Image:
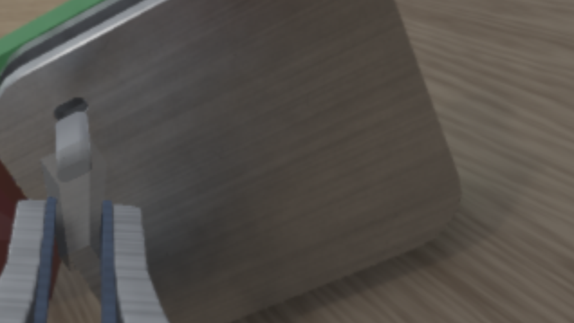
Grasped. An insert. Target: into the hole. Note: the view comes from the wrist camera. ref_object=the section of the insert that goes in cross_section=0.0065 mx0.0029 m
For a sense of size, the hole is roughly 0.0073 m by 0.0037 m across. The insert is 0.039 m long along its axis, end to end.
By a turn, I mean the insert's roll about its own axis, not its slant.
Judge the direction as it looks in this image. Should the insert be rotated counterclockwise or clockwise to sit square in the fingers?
clockwise
